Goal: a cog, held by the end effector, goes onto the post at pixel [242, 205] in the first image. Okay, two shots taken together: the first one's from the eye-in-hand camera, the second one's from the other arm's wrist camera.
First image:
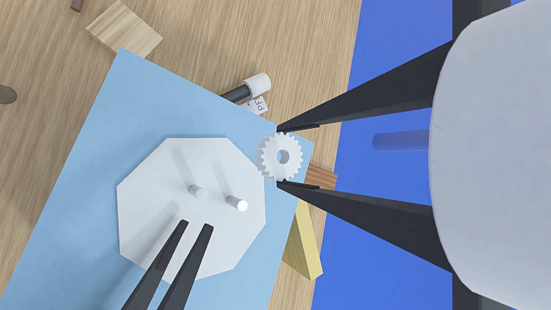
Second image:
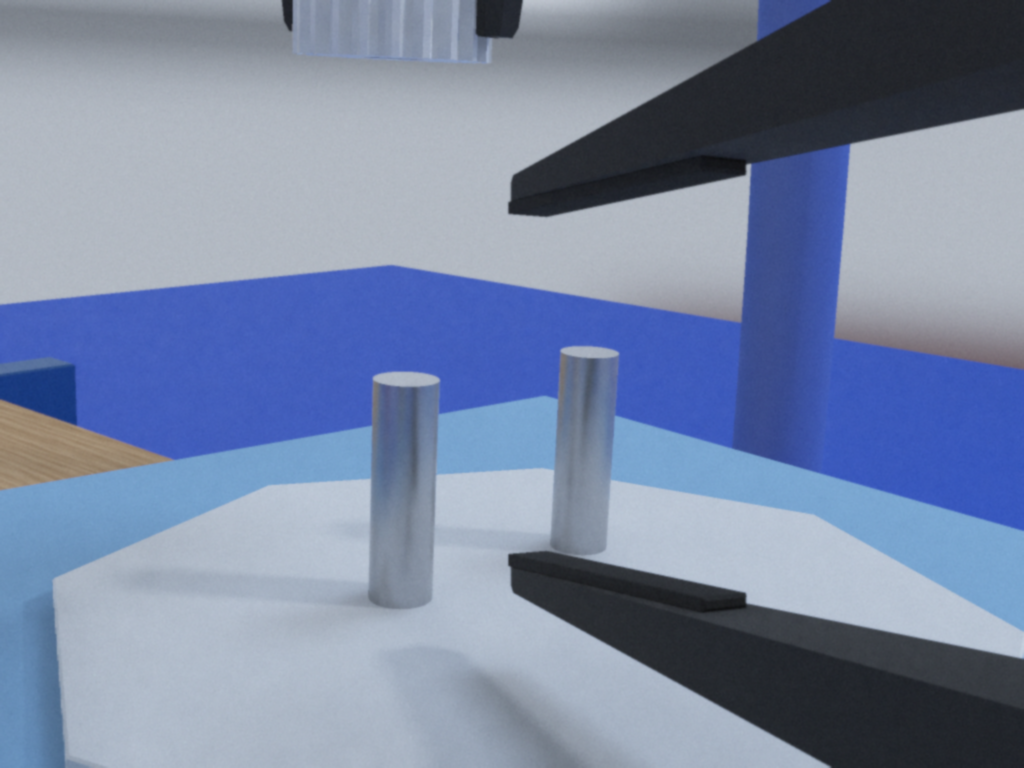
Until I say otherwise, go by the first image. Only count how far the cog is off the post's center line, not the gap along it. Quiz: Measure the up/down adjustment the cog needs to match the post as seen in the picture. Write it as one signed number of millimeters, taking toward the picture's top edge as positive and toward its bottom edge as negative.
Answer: -38.6 mm
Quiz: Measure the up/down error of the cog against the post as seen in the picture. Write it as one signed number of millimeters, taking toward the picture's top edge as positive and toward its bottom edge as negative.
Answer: +38.6 mm
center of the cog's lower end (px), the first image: [275, 156]
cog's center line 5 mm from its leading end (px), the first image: [279, 156]
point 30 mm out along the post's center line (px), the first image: [259, 213]
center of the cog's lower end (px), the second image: [392, 58]
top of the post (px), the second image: [589, 352]
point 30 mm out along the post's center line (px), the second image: [602, 138]
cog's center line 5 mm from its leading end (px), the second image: [393, 24]
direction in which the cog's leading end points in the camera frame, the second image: [-0.04, 0.97, 0.22]
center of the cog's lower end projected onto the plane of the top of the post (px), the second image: [386, 315]
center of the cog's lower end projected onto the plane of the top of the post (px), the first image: [250, 156]
